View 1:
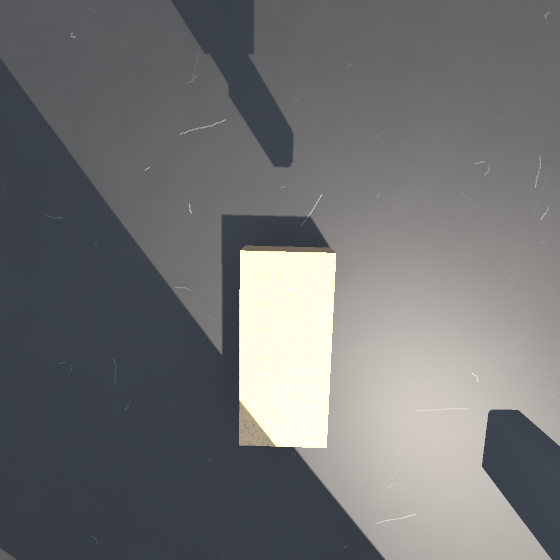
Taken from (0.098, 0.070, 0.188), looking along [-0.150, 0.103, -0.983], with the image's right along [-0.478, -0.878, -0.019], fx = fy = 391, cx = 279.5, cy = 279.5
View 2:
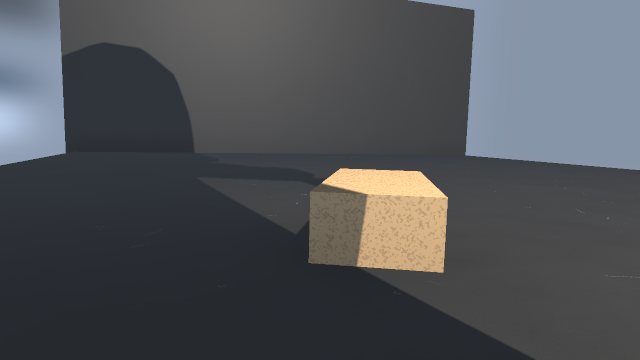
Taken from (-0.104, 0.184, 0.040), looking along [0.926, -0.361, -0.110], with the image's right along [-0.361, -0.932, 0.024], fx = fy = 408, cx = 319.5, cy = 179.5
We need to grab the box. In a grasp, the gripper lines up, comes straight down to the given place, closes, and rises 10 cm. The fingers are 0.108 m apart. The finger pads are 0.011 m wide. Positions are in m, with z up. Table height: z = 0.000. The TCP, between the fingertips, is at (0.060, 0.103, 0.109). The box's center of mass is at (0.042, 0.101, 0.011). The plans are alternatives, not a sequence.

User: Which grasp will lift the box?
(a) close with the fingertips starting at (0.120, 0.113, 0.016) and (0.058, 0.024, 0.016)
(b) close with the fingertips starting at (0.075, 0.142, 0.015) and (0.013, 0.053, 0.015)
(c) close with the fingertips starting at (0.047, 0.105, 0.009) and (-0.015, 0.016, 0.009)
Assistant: (b)

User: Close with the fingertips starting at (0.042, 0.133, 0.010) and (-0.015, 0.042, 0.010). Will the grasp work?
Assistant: Yes.

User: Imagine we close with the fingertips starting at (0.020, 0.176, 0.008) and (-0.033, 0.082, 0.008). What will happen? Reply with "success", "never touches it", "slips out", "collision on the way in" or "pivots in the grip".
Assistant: never touches it

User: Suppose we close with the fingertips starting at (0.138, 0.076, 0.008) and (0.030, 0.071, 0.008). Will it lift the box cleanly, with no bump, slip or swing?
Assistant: No

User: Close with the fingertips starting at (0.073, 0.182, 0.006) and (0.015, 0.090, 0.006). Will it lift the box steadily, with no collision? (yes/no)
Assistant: yes

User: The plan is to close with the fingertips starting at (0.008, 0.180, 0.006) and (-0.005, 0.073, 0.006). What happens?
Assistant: A finger catches its edge, and pushes it aside.

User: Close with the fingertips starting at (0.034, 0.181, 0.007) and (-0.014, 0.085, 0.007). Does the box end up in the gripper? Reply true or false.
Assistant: true

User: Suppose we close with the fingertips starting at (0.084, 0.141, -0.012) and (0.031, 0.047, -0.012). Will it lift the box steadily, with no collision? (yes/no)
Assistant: no
